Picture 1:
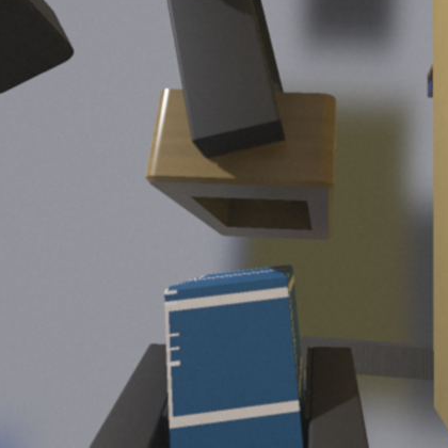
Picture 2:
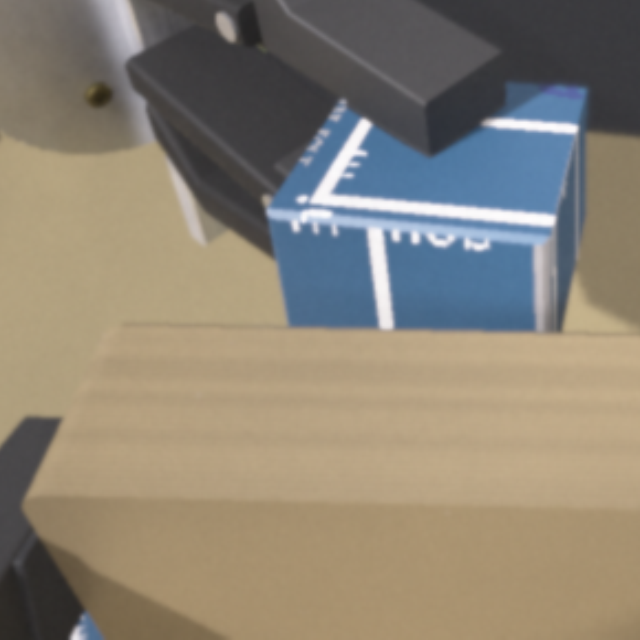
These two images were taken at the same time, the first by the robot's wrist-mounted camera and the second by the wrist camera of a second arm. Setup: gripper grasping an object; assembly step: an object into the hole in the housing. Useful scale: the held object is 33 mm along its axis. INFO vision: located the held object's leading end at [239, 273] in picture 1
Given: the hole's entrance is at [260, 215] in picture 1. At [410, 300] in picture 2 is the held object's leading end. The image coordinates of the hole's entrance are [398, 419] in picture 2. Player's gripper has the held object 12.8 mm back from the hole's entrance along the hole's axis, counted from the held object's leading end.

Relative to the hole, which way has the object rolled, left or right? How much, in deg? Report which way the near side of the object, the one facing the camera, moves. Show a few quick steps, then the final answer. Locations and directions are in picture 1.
Across its leading end, its midline runs from [191, 279] to [286, 268]
Matched to the hole, that would run from [192, 279] to [286, 268]
So it's rolled about 2° right
Answer: 2° right
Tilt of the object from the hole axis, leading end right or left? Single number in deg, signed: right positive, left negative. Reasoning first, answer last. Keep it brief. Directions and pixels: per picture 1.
Leading end at [239, 273]
30 mm back along its center line: [250, 426]
If it were straight, that would be at [223, 434]
The difference has a component of 26.5 px right
At about 5.1 px/mm, that's 26.5 / 5.1 = 5.2 mm
Its tail end leans asin(5.2 / 30) = 10° that way, so its leading end points left
Answer: -10
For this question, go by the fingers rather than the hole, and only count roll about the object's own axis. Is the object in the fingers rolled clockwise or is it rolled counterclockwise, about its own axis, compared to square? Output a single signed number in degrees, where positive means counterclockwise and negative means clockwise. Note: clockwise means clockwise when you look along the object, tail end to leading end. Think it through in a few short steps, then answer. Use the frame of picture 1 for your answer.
Across its leading end, its midline runs from [191, 279] to [286, 268]
Square in the fingers, that would run from [192, 279] to [286, 268]
So it's rolled about 1° clockwise
Answer: -1
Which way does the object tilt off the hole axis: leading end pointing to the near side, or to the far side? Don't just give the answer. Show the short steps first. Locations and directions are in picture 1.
If it were straight, the object would be seen about 86° from end-on
It's seen about 93° from end-on
Its tail end leans 93 - 86 = 7° to the far side, so its leading end points to the near side
Answer: near side
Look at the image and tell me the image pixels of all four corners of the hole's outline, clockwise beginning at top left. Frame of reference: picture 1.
[189, 196], [307, 200], [312, 230], [226, 227]
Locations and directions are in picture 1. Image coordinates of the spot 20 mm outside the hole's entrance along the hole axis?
[252, 309]
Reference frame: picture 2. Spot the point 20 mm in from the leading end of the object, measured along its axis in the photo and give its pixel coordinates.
[453, 196]
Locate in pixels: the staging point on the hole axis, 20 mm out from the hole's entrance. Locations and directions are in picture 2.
[422, 270]
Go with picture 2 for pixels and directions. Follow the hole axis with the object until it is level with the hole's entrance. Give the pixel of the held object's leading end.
[393, 401]
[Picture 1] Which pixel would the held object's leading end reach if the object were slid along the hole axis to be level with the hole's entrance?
[245, 215]
